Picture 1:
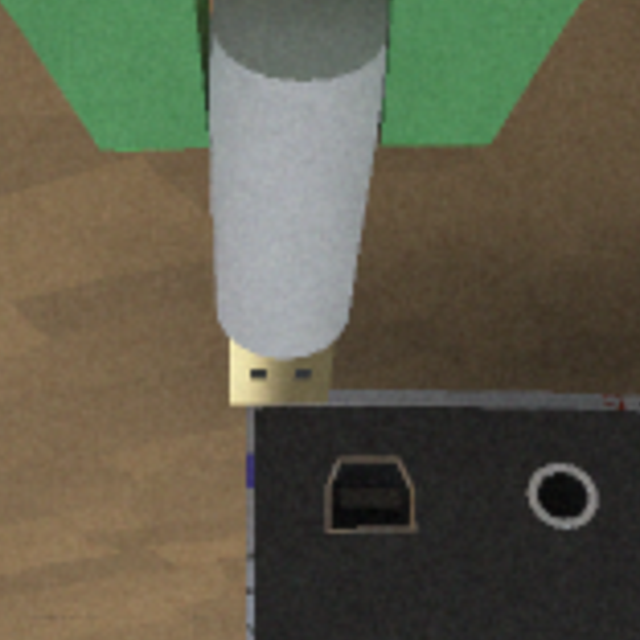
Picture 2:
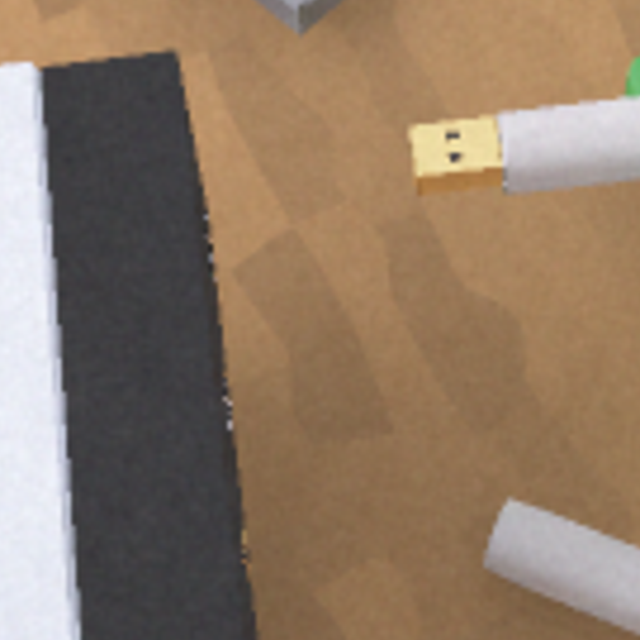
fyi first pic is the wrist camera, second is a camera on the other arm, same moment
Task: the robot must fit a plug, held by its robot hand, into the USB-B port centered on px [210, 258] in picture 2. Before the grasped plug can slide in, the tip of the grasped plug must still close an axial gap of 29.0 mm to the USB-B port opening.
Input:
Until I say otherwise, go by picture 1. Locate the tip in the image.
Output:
x=278, y=368
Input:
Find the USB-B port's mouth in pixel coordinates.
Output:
x=369, y=494
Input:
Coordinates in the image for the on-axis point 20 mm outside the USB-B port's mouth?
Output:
x=382, y=405
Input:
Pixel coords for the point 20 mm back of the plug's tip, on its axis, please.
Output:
x=286, y=233
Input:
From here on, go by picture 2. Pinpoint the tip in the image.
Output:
x=413, y=165
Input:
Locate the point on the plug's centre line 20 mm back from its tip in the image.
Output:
x=557, y=148
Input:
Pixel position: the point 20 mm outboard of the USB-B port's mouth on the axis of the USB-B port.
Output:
x=358, y=238
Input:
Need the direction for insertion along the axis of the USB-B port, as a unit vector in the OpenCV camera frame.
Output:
[-0.99, 0.13, -0.11]
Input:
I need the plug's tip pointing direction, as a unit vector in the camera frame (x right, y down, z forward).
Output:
[-0.99, 0.12, -0.06]
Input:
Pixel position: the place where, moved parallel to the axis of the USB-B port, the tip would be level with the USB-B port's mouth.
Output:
x=203, y=193
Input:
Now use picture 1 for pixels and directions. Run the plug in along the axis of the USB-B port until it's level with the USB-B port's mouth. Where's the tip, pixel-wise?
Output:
x=281, y=506
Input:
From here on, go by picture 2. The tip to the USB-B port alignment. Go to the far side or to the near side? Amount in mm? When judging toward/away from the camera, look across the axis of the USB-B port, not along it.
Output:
3.7 mm to the near side
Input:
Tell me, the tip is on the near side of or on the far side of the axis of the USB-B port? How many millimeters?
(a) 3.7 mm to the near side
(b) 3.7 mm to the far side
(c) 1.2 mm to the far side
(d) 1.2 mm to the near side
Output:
b
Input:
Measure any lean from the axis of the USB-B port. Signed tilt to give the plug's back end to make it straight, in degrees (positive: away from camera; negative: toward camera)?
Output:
+3°
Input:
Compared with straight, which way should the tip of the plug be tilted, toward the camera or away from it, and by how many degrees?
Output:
Toward the camera, 3°
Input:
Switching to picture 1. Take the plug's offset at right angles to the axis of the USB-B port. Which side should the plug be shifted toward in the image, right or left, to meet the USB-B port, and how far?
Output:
Right, 9.4 mm
